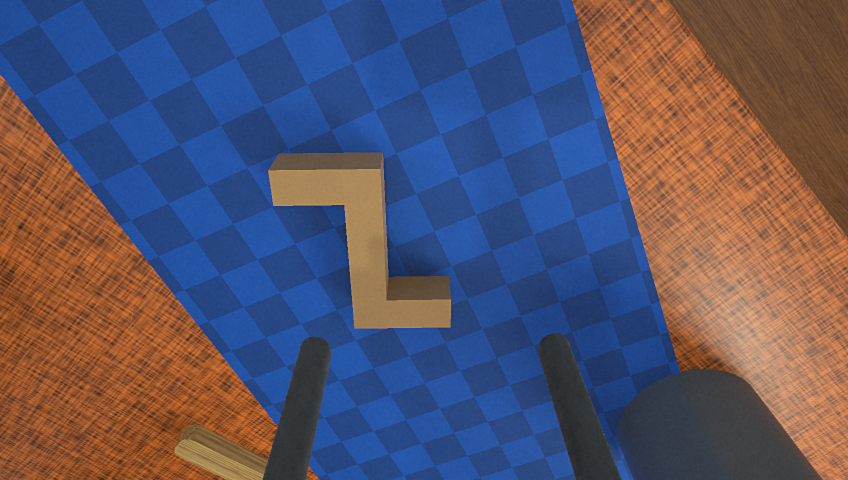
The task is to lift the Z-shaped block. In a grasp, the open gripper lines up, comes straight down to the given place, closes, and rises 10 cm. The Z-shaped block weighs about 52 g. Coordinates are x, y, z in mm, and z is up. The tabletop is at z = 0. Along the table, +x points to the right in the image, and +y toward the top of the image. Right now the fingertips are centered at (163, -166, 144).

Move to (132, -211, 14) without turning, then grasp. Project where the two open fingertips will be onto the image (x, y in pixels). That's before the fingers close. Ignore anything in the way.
(310, 251) and (414, 249)

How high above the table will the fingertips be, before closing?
14 mm

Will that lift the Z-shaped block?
Yes

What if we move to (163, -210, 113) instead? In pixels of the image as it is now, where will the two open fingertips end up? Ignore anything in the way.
(354, 390) and (506, 388)

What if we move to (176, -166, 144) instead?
(386, 346) and (591, 344)
